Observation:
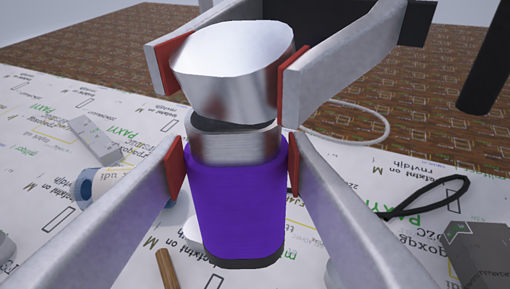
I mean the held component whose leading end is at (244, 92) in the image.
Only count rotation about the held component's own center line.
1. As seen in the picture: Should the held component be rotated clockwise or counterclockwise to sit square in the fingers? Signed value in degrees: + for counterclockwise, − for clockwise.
-1
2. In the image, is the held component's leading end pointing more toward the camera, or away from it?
away
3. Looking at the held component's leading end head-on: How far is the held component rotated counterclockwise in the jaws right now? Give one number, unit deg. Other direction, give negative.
-1
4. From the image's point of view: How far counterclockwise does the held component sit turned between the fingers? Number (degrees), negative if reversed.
1
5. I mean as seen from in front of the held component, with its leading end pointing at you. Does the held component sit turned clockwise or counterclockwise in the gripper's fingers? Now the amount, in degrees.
clockwise, 1 degree
